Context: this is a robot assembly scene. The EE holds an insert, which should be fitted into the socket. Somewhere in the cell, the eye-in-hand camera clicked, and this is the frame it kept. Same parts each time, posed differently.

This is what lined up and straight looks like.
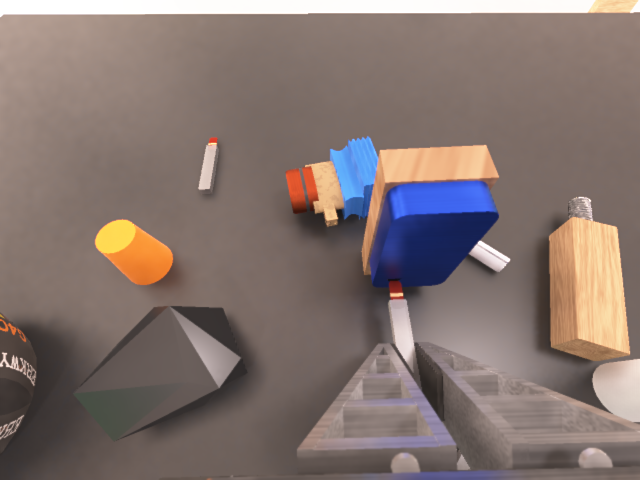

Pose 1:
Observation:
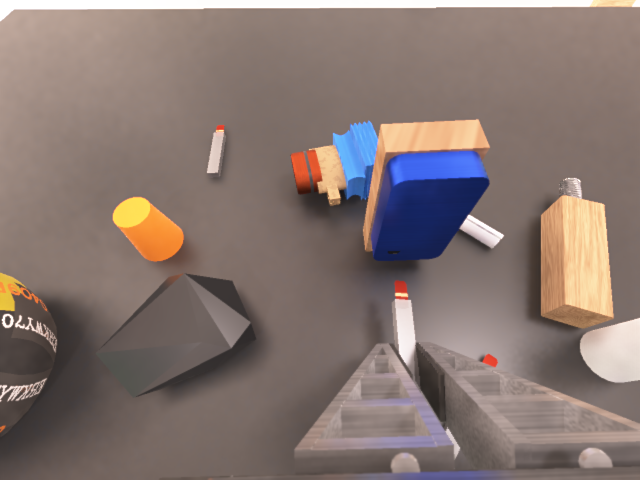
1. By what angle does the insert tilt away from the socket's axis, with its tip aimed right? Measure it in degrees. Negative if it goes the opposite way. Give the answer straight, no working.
3.7

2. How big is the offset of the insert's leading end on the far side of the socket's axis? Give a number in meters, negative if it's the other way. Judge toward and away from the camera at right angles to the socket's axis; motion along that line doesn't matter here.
-0.0020
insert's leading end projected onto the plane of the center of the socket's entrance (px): [394, 250]

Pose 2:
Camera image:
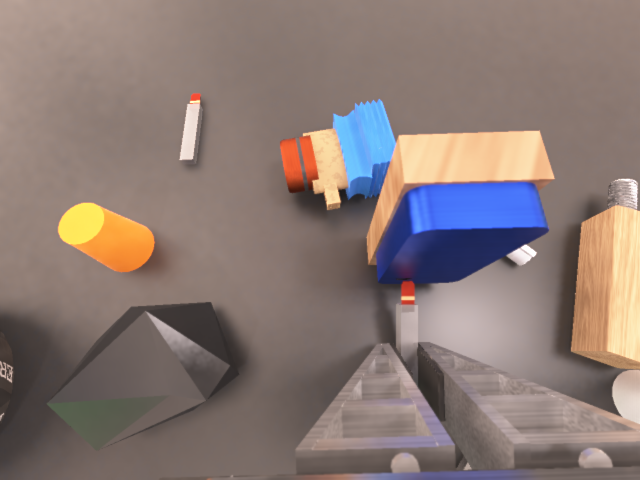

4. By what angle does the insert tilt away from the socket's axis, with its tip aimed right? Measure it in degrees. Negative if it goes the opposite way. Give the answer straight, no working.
6.1

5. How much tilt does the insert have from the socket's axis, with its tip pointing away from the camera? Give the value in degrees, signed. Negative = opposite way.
-16.6

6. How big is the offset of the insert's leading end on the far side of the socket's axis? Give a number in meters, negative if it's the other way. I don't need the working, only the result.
0.0021
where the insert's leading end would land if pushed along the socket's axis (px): [406, 280]

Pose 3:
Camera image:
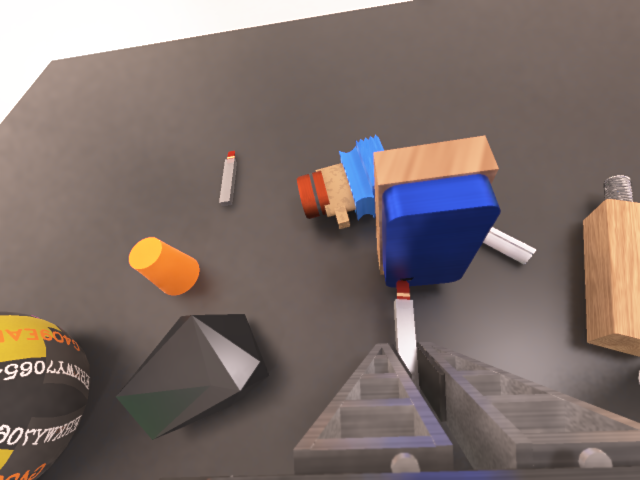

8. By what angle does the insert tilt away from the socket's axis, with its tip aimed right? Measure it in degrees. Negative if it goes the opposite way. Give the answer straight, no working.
5.5

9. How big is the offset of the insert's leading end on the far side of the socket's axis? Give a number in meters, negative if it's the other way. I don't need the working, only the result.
0.0008
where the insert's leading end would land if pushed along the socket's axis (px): [401, 280]

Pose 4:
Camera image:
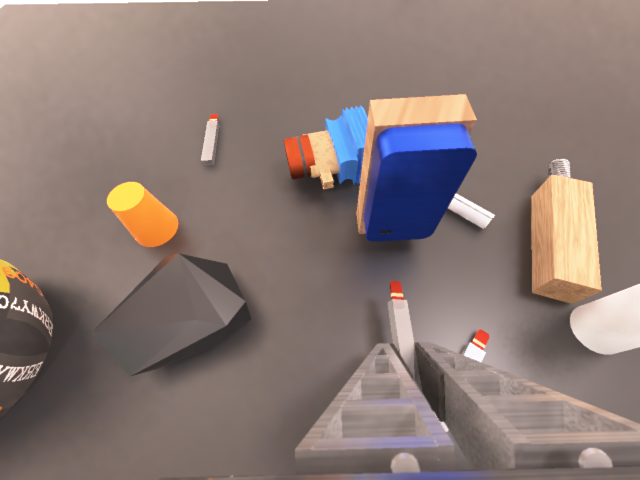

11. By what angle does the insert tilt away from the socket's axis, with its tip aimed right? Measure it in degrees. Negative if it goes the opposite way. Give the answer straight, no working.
0.9

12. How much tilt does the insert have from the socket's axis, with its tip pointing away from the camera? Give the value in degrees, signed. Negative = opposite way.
0.3

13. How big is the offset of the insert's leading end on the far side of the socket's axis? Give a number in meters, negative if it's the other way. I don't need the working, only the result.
0.0013
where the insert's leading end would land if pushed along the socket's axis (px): [385, 233]
